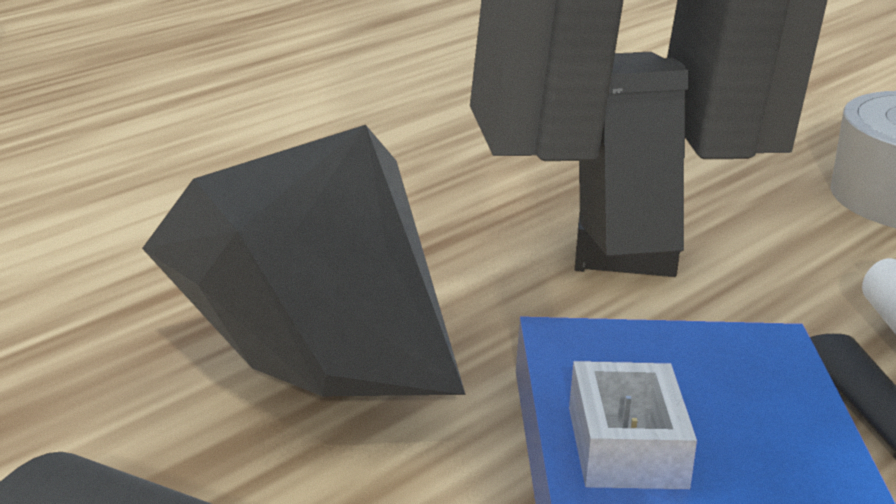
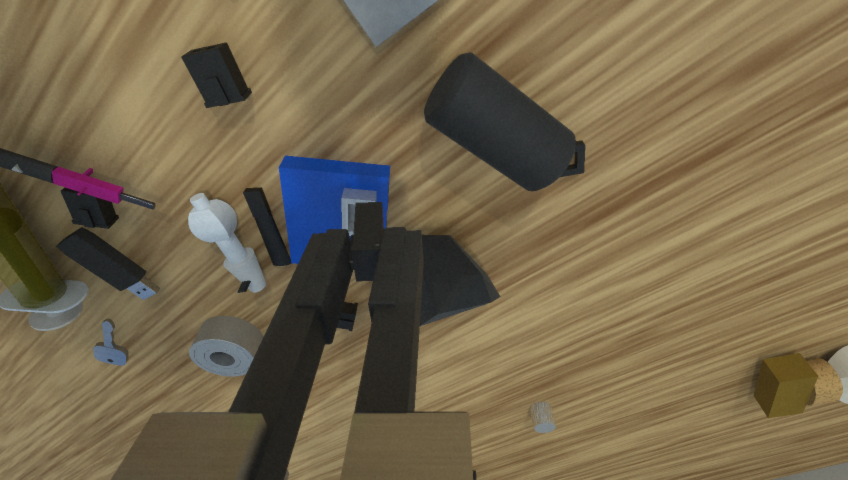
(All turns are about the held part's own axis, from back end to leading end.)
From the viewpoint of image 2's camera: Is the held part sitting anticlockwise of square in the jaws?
No
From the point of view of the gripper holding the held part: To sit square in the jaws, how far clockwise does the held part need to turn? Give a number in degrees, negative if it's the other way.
-6
